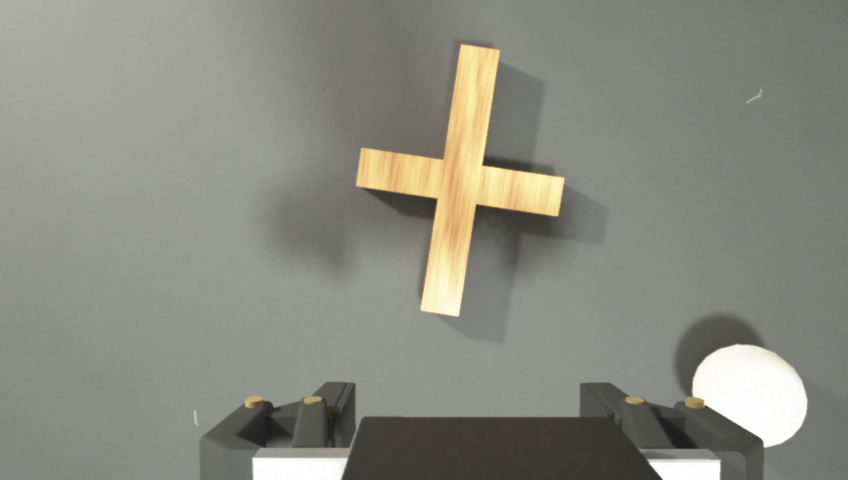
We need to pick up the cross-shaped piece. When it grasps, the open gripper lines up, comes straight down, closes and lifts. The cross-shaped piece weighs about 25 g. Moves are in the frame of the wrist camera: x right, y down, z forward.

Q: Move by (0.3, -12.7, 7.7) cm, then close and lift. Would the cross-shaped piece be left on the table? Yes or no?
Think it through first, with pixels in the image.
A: Open fingertips: (383, 63) and (538, 62)
Their height above the table: 0.4 cm
Way in: clear.
The fingers overlap it by 1.1 cm from their tips.
Width at the pads: 1.6 cm
Once gripped, the pads press on it head-on.
Weight: about 25 g
Center of mass: (459, 182), 5.2 cm horizontally from the middle of where it's gripped
The pads can hold that.
Answer: No

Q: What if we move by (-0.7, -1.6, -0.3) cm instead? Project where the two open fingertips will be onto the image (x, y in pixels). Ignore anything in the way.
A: (331, 355) and (558, 355)

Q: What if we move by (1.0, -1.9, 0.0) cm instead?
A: (390, 343) and (614, 343)

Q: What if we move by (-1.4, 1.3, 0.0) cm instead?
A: (308, 449) and (531, 450)
